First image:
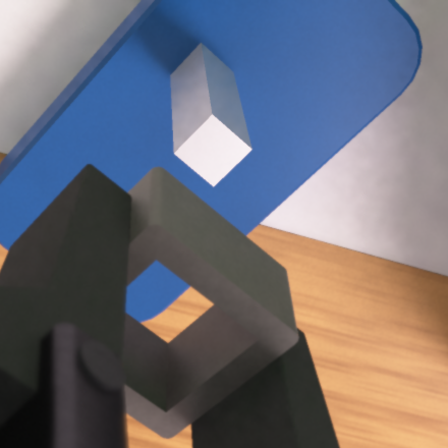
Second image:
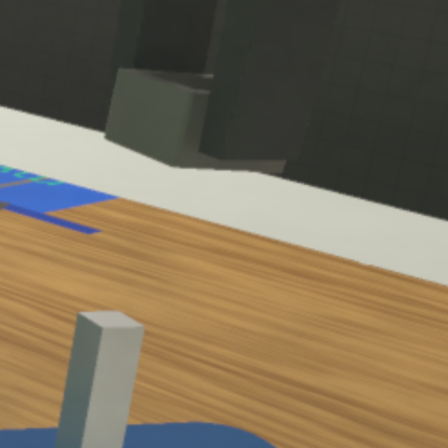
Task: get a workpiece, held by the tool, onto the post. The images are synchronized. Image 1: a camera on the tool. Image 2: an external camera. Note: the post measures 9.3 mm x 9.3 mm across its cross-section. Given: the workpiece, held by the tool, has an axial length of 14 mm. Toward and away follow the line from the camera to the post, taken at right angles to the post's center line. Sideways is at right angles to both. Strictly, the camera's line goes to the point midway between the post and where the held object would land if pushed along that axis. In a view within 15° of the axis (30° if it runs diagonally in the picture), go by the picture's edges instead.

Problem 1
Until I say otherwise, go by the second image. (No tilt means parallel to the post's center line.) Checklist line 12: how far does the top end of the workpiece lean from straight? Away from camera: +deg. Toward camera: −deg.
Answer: 2°

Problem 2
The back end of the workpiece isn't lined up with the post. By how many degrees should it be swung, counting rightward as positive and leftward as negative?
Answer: -2°

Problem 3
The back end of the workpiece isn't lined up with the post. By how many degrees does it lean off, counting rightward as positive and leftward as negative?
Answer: +2°

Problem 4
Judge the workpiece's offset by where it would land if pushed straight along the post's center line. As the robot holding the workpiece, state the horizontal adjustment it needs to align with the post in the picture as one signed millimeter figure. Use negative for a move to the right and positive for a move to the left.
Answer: +8.8 mm

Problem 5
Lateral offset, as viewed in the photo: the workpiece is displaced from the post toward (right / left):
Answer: Right
